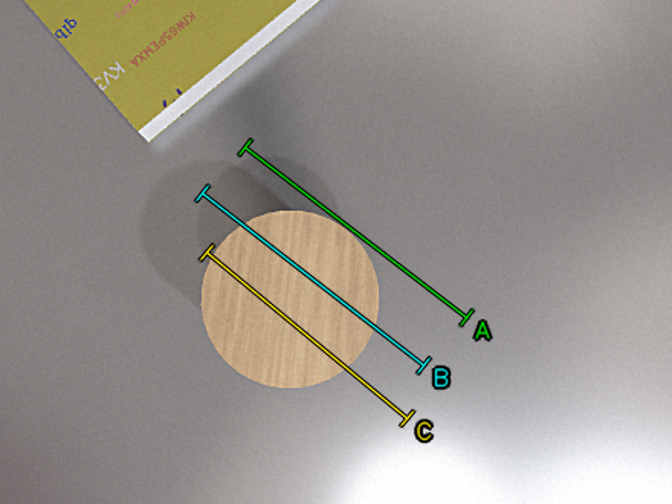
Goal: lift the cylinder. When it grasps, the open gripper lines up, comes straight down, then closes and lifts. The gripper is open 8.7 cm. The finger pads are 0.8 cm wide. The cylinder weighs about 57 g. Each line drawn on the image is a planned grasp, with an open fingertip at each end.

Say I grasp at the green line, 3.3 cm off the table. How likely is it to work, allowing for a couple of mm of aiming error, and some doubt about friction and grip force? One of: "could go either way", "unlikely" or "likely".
unlikely
